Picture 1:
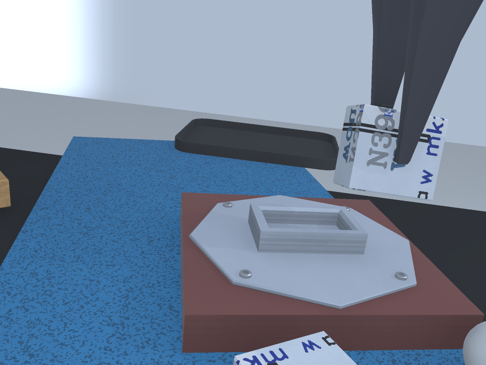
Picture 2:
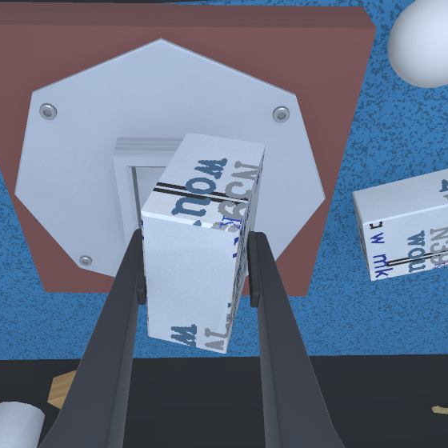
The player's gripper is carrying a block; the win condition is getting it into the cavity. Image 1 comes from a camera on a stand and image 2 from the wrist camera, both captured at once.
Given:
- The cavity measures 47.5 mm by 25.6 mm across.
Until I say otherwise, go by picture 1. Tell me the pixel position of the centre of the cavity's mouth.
(306, 217)

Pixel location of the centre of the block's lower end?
(380, 192)

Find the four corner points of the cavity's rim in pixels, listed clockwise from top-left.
(261, 207), (338, 210), (354, 228), (269, 226)

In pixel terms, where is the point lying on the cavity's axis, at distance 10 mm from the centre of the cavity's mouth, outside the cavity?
(308, 201)

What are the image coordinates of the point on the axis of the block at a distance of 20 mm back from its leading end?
(388, 154)

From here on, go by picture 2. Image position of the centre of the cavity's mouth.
(168, 218)

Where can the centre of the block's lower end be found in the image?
(221, 200)

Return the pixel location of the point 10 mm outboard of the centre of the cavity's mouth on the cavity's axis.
(166, 235)

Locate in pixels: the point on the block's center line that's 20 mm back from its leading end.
(207, 239)

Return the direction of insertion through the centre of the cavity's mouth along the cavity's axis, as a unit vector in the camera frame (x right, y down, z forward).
[0.02, -0.71, 0.70]

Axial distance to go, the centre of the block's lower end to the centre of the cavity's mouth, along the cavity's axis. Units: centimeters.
2.50 cm

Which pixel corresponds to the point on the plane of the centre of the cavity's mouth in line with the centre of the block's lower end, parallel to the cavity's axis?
(220, 154)

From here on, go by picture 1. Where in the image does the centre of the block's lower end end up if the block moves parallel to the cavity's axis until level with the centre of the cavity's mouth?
(371, 235)

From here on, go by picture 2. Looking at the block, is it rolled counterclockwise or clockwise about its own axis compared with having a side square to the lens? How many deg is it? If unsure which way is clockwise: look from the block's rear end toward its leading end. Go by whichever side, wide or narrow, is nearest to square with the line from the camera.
14° counterclockwise

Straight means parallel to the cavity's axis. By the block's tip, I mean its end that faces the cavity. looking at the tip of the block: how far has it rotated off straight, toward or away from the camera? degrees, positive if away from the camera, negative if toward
+5°

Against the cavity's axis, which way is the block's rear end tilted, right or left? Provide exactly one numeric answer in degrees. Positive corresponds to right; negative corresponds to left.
-14

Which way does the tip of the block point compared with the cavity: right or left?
Right

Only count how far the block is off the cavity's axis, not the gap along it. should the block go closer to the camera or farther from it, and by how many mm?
farther from the camera, 31.9 mm

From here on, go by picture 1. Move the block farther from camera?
Yes
